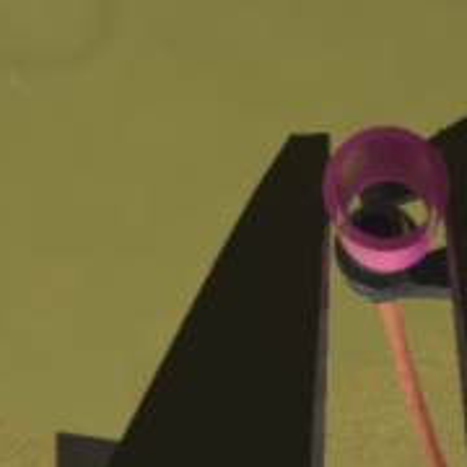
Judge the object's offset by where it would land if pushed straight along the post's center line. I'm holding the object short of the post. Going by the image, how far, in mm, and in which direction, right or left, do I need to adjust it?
1.6 mm, left
